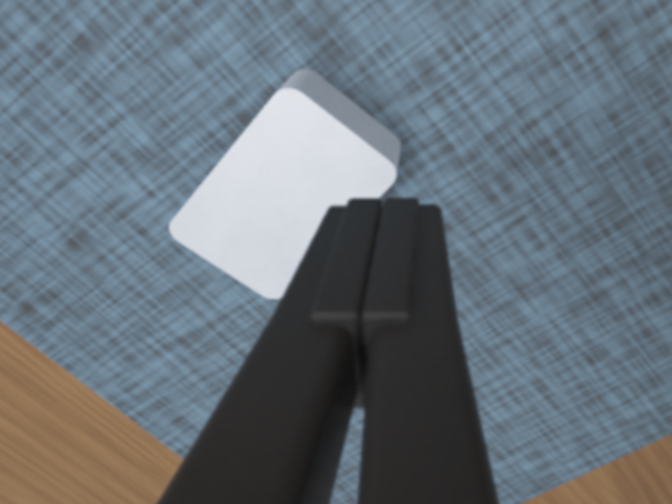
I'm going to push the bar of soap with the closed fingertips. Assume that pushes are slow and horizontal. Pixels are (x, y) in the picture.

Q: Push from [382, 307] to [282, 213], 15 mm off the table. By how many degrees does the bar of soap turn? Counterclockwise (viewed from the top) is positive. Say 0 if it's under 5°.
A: -25
